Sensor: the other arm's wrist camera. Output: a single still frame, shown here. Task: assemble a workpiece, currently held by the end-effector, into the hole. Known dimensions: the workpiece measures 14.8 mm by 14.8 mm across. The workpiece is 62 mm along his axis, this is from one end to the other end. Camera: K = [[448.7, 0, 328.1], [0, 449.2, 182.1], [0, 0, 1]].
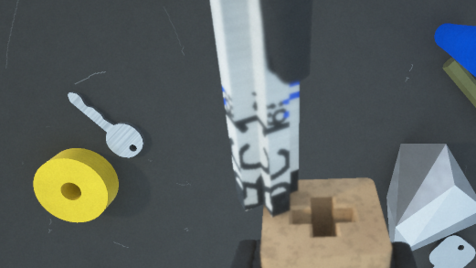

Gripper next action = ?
Tilt the workpiece's tail end 11 degrees away from the camera, pivoting on its tip. Turn it 27 degrees clockwise, as seen from its tail end. Shift the workpiece 13.7 mm right and 6.1 mm towards the camera. Then guide it straight in.

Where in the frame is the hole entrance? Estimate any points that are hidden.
(323, 213)

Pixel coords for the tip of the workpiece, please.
(268, 195)

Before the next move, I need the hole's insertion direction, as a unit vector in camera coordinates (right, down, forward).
[-0.02, 0.81, 0.58]

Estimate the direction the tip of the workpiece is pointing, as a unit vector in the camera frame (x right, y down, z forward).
[-0.06, 0.68, 0.73]

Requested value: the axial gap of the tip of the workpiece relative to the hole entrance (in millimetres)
1.9 mm

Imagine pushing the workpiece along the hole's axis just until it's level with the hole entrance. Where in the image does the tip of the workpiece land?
(268, 201)

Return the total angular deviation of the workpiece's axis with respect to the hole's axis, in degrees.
11 degrees
